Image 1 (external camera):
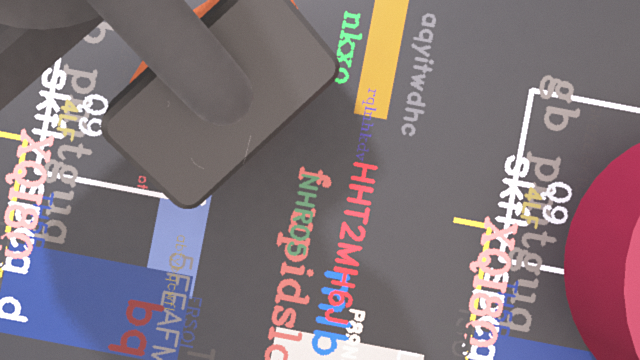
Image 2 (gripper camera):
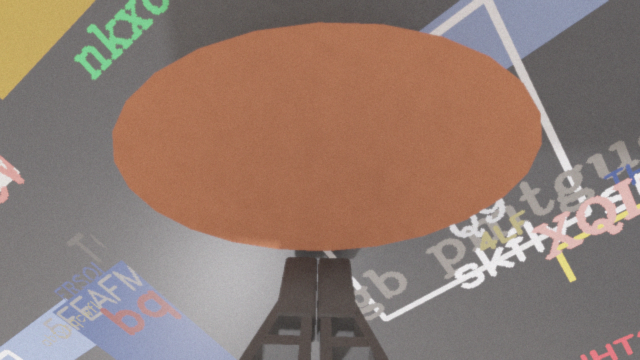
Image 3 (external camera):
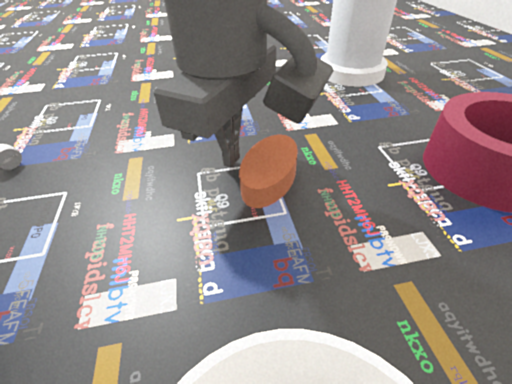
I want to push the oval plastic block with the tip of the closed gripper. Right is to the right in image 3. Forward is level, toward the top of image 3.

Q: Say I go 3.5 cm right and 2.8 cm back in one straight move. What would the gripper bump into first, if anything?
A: The oval plastic block
